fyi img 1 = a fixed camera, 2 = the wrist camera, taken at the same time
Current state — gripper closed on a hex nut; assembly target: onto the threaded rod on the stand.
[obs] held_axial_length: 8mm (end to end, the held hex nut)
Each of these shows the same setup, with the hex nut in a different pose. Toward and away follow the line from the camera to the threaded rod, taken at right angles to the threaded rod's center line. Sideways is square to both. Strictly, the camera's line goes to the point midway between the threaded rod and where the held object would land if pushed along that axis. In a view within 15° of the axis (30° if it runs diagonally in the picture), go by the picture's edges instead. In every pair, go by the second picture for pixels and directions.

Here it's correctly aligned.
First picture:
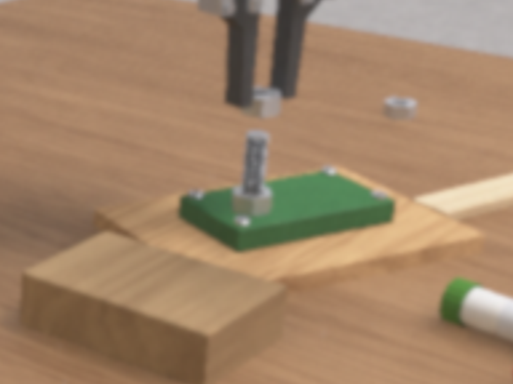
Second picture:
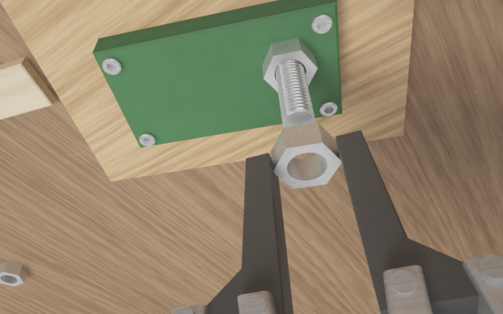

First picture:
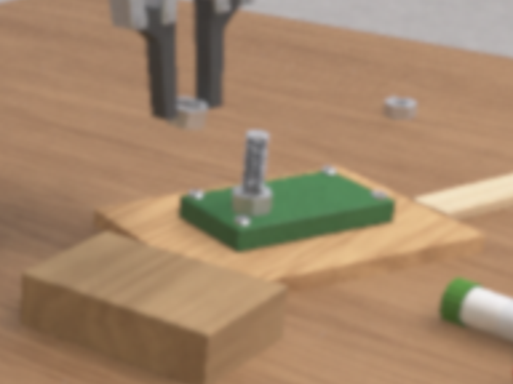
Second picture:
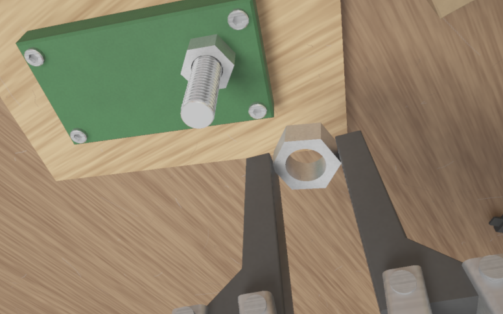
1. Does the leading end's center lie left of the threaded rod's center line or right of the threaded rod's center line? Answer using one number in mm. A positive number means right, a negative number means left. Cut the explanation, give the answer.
31
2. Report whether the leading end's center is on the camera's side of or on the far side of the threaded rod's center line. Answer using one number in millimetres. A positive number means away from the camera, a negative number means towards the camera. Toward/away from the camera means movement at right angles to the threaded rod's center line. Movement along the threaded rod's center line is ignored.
5
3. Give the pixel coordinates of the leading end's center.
(306, 147)
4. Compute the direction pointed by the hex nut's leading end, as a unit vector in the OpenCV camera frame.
[0.17, -0.58, 0.79]

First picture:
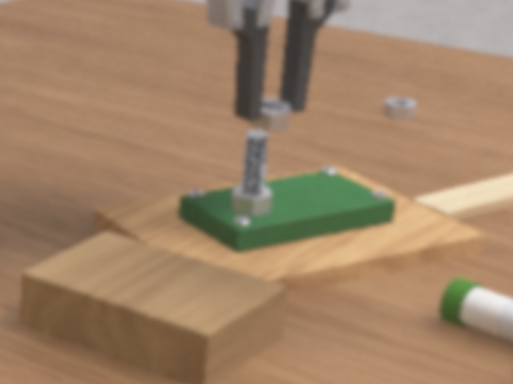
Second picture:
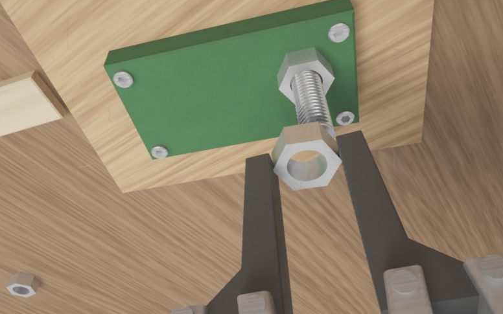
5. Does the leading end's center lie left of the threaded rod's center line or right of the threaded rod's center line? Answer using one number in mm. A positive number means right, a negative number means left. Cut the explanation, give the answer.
-4
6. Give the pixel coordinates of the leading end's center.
(303, 147)
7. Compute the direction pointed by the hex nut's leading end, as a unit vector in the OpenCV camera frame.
[0.04, -0.62, 0.78]

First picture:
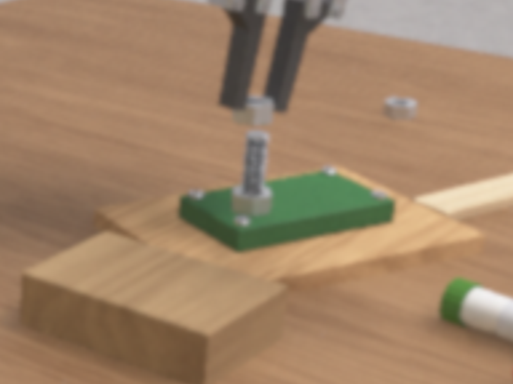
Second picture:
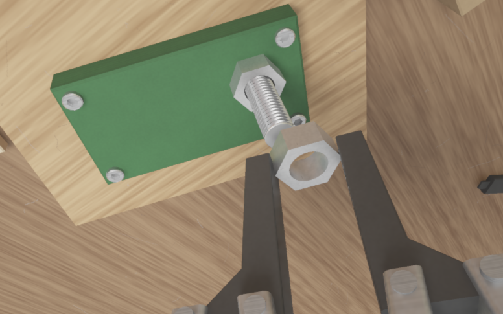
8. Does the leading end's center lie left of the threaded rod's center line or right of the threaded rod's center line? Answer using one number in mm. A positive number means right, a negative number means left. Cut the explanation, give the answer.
4
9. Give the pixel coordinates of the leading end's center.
(299, 146)
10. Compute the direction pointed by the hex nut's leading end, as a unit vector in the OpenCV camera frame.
[-0.16, -0.67, 0.73]

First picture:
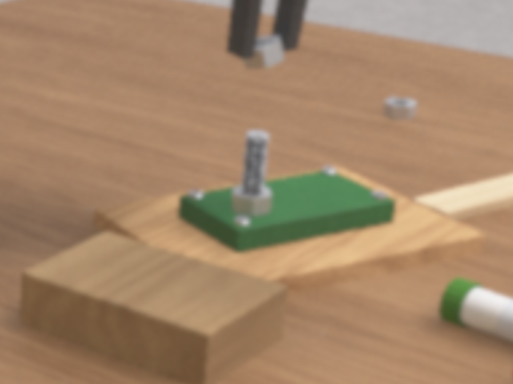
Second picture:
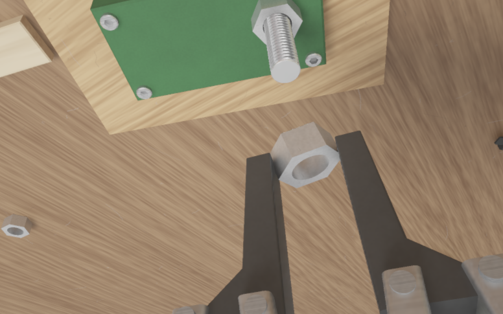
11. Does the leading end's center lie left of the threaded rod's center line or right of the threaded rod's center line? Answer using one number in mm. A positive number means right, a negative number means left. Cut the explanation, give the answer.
0
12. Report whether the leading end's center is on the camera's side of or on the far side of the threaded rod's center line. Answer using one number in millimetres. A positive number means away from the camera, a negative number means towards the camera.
0
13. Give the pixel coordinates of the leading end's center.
(298, 144)
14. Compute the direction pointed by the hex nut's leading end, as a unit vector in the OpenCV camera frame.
[-0.29, -0.77, 0.57]

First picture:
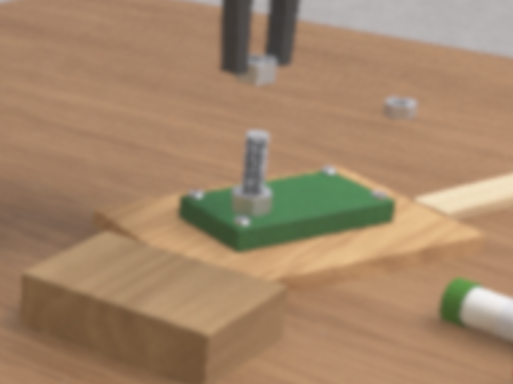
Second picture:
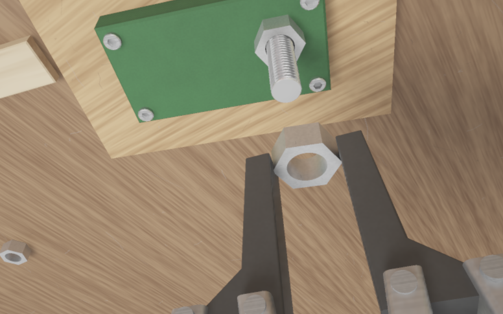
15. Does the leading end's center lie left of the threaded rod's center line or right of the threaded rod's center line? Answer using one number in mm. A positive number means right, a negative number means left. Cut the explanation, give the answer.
3
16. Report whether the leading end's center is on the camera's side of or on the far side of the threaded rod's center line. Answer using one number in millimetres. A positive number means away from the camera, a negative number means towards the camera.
2
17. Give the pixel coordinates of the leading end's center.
(303, 145)
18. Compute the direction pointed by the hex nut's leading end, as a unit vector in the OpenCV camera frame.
[0.02, -0.71, 0.71]
